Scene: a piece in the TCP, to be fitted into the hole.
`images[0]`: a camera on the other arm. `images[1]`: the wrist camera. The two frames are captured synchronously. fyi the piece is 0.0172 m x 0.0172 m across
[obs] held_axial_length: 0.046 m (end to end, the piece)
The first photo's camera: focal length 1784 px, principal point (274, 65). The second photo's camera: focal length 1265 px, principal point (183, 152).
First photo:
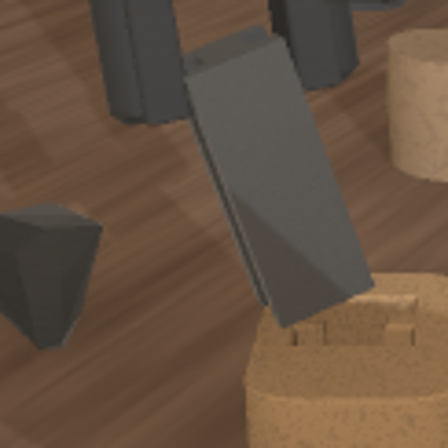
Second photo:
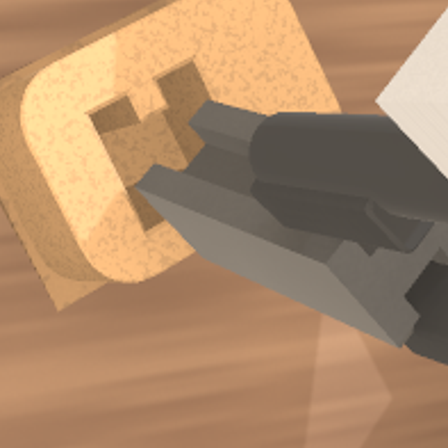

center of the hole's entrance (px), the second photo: (171, 144)
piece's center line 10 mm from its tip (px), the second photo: (241, 192)
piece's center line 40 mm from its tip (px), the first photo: (234, 82)
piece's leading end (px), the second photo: (204, 179)
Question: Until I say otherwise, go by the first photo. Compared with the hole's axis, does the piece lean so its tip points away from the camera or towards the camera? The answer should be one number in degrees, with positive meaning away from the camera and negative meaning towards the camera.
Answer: -1
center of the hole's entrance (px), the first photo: (354, 319)
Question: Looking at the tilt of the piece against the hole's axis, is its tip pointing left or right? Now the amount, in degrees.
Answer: right, 17 degrees
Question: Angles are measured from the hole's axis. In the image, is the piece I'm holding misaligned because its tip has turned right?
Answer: Yes
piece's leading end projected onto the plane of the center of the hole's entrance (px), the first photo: (316, 319)
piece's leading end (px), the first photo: (315, 293)
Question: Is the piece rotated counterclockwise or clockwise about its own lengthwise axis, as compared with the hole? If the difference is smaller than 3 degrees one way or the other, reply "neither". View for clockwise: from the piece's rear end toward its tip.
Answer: counterclockwise
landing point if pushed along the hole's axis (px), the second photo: (191, 181)
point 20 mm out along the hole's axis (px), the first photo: (350, 210)
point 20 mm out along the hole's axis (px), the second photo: (227, 131)
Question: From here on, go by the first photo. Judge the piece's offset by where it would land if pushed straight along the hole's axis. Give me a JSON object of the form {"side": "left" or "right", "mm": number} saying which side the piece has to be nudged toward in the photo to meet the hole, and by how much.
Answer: {"side": "right", "mm": 6.6}
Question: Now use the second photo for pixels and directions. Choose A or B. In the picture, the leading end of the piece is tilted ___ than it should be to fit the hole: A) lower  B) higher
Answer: B
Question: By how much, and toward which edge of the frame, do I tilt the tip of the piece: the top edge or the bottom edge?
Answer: 16° toward the bottom edge
